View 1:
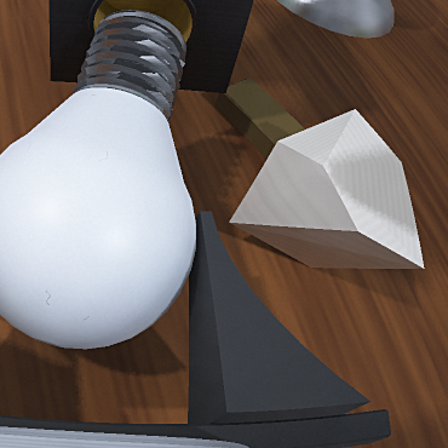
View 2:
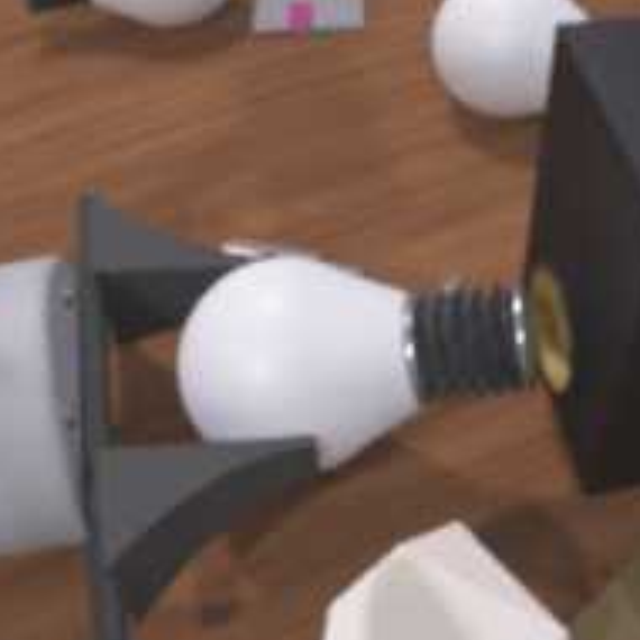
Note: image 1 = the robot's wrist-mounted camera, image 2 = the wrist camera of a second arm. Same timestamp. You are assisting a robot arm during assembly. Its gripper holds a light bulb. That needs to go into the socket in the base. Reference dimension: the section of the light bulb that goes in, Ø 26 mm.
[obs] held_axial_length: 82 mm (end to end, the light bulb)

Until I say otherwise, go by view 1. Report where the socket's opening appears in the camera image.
[143, 25]
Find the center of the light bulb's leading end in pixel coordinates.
[141, 40]
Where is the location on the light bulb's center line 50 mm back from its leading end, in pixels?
[90, 207]
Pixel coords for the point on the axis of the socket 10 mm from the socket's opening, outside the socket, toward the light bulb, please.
[144, 47]
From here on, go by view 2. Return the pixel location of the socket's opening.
[549, 328]
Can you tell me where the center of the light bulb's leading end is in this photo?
[530, 336]
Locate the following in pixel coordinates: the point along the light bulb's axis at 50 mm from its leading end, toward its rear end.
[315, 363]
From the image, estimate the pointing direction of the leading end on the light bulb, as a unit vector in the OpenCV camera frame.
[0.97, -0.12, -0.20]
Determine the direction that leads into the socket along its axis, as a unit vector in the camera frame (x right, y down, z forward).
[0.98, -0.16, 0.14]
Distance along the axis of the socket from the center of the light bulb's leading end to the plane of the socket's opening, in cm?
0.42 cm
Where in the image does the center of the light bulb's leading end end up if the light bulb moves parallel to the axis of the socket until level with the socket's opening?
[548, 333]
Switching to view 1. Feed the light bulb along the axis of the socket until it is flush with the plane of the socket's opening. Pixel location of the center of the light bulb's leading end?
[141, 31]
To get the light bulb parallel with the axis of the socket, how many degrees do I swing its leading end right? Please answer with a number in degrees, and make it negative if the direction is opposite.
-16
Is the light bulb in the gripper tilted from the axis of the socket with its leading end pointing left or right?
right
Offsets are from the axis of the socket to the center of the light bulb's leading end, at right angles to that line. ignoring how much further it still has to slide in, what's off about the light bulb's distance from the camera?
it's too far
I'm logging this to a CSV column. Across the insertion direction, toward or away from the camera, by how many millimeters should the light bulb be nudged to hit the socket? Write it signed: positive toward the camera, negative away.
1.9
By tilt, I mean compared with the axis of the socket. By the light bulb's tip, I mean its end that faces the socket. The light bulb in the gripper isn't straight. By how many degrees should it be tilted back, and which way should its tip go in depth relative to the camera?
12°, tip away from the camera
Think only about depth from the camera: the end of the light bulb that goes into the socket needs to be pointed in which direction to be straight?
Away from the camera
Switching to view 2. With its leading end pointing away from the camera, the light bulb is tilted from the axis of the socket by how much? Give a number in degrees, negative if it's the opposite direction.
-20
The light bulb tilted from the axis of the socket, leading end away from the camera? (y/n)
no
